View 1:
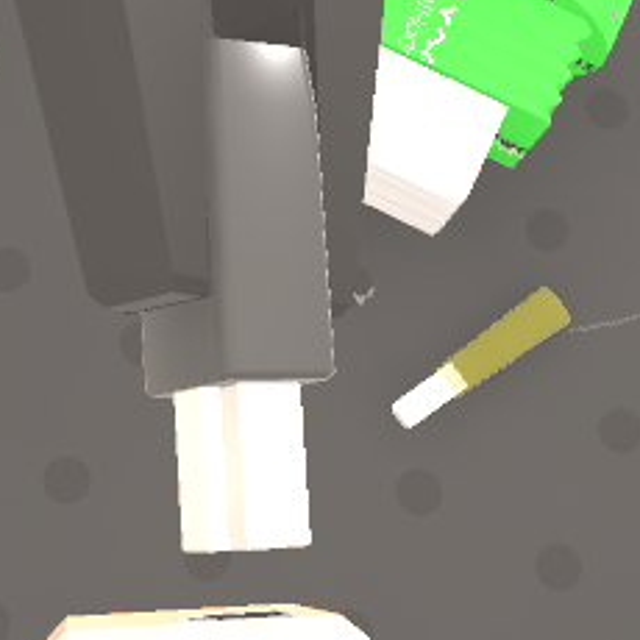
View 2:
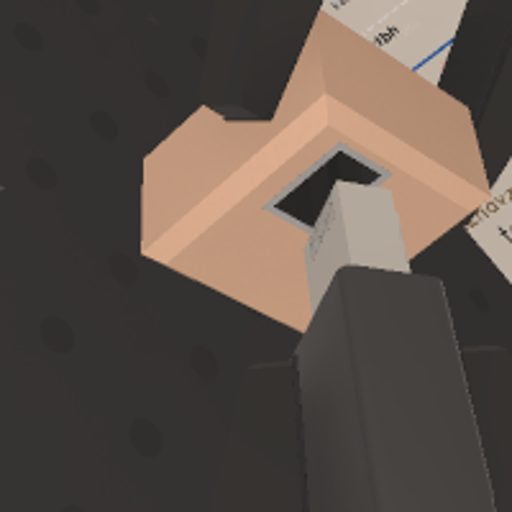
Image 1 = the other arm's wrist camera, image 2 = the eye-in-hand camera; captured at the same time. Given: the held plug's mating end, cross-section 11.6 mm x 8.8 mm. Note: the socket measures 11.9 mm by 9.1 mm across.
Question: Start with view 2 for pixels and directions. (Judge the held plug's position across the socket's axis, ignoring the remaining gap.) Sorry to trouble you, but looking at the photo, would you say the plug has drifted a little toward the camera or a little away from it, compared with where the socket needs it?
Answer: toward

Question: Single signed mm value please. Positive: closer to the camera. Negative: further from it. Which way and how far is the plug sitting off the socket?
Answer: 2

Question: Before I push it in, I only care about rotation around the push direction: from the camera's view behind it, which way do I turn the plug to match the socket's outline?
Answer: Clockwise

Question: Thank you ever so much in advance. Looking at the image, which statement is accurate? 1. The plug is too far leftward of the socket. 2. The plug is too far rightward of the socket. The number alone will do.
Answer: 2

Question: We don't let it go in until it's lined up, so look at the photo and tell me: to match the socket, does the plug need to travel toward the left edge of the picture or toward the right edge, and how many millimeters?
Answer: Toward the left edge, 2 mm
